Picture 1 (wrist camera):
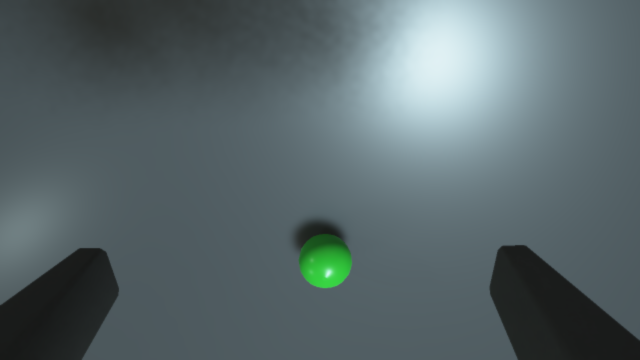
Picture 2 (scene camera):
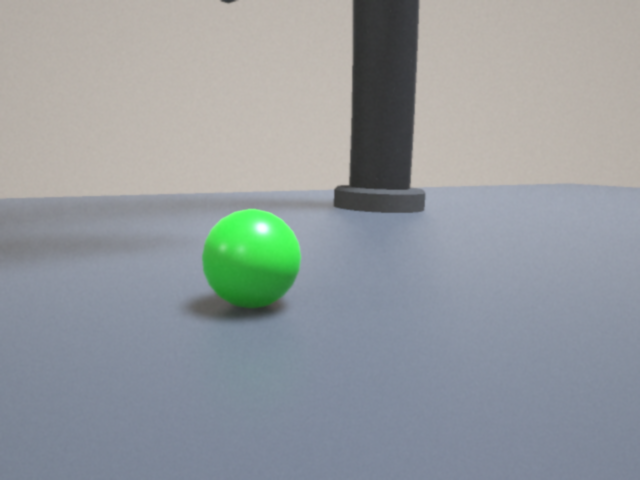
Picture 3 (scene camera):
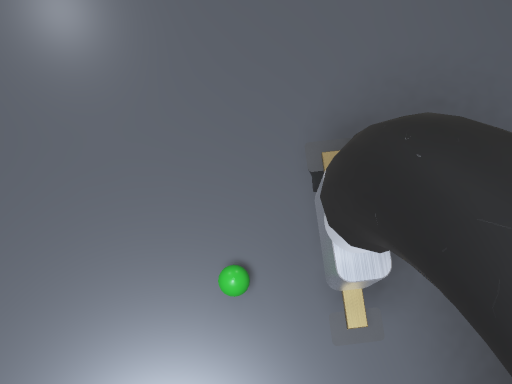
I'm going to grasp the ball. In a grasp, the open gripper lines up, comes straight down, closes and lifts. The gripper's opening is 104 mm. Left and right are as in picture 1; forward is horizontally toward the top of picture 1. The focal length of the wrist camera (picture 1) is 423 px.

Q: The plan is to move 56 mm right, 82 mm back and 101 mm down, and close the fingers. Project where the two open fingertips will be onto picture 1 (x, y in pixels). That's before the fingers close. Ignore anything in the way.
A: (322, 263) and (505, 262)

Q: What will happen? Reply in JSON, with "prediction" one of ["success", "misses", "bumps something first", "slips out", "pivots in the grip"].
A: {"prediction": "bumps something first"}

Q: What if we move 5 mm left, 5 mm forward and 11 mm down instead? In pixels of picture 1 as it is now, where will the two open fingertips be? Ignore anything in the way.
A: (109, 231) and (466, 228)

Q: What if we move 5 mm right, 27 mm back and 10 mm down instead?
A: (162, 312) and (482, 312)

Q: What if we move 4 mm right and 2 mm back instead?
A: (126, 275) and (505, 274)

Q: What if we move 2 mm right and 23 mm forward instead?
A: (96, 199) and (519, 195)

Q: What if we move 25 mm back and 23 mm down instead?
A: (160, 280) and (456, 279)

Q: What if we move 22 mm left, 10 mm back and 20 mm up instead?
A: (2, 353) and (421, 355)

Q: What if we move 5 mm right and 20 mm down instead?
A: (156, 229) and (488, 226)
